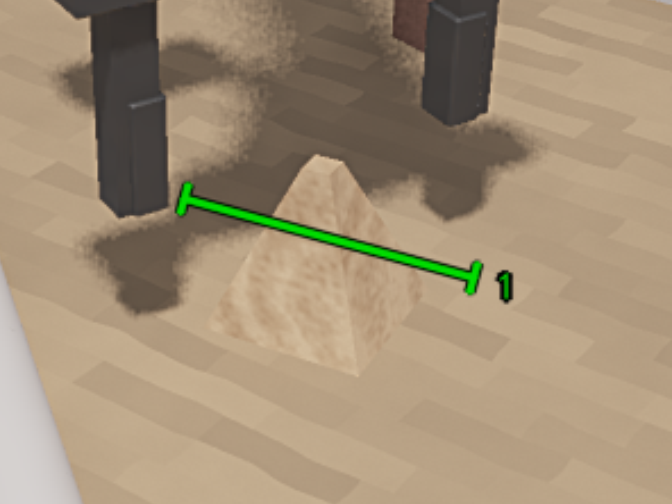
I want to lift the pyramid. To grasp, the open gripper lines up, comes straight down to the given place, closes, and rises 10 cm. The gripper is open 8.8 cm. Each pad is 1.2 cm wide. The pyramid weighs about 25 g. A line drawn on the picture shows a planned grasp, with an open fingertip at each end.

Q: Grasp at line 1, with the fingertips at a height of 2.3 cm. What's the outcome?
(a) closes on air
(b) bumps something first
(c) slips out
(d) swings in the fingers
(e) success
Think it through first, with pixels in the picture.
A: Open fingertips: [184, 198] and [473, 277]
Way in: clear.
The fingers overlap it by 2.3 cm from their tips.
Width at the pads: 2.6 cm
Once gripped, the pads press on it about 25° from head-on.
Weight: about 25 g
Center of mass: [318, 267], 0.1 cm horizontally from the middle of where it's gripped
The pads can hold that.
Answer: e
